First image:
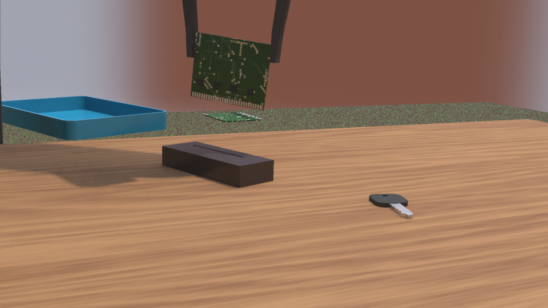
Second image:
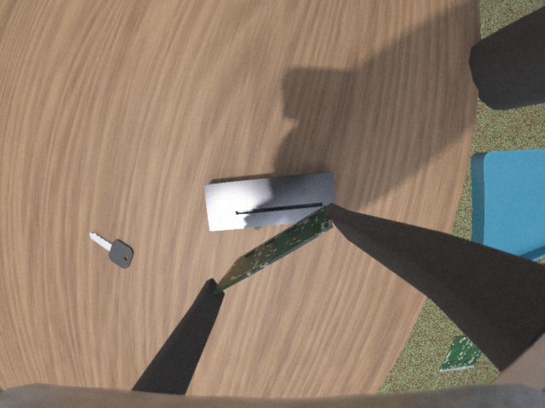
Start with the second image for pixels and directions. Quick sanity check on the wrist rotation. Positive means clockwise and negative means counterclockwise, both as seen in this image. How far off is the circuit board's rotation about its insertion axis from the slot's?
-28°

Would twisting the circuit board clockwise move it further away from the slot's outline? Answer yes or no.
No

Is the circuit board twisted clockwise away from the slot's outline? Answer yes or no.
No

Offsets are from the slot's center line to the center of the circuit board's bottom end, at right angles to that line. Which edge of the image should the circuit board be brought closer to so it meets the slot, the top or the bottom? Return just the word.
top

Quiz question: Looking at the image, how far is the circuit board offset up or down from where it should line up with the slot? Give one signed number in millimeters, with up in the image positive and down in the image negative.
-9.2 mm

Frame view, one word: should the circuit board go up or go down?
up

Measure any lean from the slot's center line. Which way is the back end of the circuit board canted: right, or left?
It's canted left.

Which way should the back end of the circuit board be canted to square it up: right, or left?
It should be canted right.
